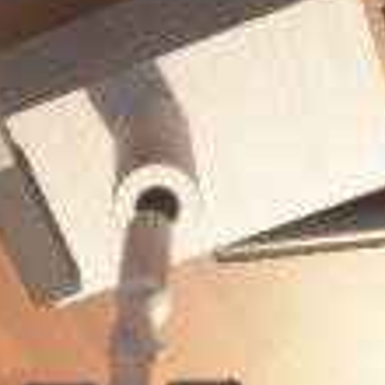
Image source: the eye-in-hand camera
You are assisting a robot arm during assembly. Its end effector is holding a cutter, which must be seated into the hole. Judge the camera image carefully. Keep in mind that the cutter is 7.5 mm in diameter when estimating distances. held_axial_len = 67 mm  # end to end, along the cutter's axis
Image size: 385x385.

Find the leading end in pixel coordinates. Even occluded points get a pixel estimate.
(149, 232)
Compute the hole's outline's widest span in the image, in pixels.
48
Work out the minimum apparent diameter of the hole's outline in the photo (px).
46
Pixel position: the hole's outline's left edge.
(133, 209)
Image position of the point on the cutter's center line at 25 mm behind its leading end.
(143, 292)
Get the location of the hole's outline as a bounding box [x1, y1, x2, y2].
[133, 184, 181, 230]
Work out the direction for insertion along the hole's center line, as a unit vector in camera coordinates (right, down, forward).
[-0.02, -0.45, 0.89]
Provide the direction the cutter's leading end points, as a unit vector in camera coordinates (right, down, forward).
[0.02, -0.44, 0.90]
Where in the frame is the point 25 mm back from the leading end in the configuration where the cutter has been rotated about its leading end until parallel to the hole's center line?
(151, 293)
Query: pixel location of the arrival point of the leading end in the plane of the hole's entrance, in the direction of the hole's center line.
(147, 200)
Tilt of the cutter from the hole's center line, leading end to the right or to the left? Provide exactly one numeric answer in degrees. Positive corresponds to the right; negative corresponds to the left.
2
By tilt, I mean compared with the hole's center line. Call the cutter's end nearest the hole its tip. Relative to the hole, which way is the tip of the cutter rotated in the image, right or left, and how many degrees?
Right, 2 degrees
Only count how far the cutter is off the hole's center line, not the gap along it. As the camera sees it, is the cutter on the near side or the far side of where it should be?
the near side
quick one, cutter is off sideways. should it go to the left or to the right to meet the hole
to the right
